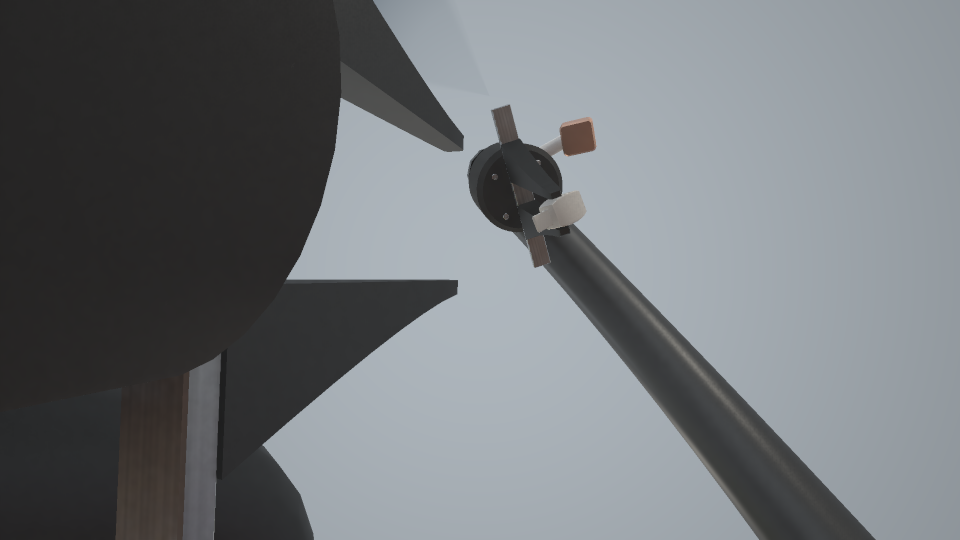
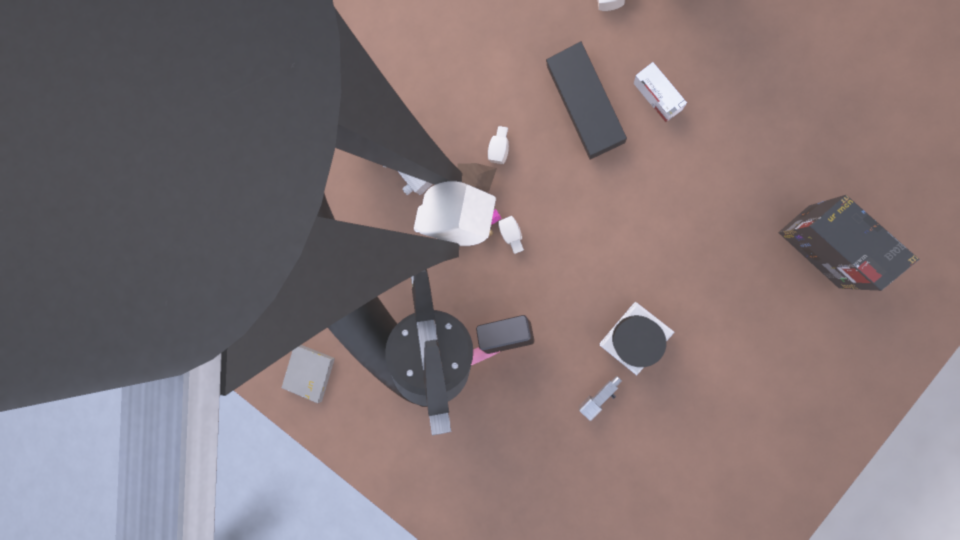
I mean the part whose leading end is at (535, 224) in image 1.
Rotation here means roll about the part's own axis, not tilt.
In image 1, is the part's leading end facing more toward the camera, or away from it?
Toward

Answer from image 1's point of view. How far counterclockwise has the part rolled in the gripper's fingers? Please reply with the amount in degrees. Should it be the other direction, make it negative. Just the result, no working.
+11

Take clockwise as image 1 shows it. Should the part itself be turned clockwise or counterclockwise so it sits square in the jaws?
Clockwise
